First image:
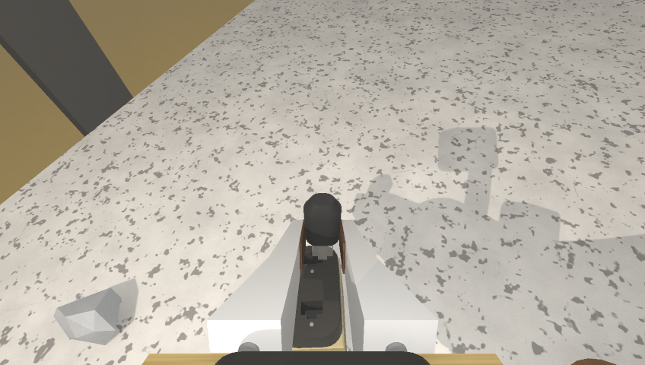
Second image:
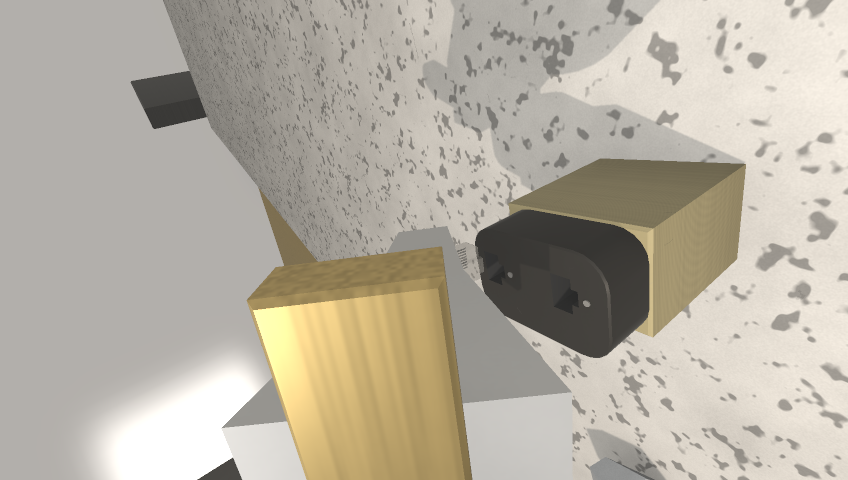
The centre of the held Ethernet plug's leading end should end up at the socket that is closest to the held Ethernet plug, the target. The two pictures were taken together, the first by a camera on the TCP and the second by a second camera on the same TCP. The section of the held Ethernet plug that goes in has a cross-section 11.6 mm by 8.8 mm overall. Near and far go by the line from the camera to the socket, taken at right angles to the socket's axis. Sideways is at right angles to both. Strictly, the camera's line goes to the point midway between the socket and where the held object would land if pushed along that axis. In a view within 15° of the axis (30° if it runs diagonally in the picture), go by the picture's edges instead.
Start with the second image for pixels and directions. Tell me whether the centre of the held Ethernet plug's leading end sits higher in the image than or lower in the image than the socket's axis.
higher

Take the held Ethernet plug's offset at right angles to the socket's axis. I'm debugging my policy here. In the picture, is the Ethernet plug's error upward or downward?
Upward

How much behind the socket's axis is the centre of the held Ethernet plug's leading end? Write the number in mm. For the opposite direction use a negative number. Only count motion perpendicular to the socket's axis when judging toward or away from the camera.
-3.6
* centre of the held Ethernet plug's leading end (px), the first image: (322, 251)
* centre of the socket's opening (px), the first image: (312, 258)
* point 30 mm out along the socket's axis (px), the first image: (305, 231)
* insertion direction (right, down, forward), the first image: [0.09, 0.65, 0.75]
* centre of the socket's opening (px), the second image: (493, 268)
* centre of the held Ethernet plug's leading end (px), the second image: (473, 259)
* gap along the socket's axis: 7.6 mm
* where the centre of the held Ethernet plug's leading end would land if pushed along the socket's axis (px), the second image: (489, 250)
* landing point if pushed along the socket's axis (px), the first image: (323, 257)
